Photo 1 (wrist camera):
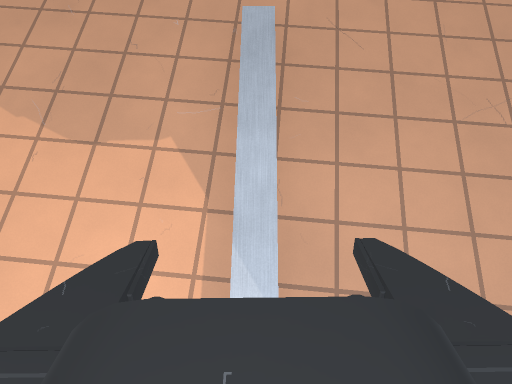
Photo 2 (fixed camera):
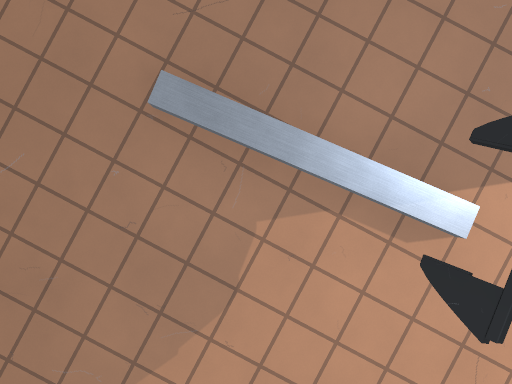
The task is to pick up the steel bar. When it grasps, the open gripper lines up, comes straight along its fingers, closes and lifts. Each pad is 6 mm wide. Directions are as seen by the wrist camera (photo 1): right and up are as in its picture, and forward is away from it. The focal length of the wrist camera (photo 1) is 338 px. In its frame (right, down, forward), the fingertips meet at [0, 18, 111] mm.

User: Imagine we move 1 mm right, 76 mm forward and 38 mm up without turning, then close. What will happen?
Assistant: It's held firmly, and lifts cleanly.

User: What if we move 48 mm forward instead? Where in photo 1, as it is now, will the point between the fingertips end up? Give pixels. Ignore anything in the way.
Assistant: [255, 229]

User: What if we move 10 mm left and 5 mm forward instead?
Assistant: [227, 244]

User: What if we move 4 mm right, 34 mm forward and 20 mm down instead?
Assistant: [265, 280]
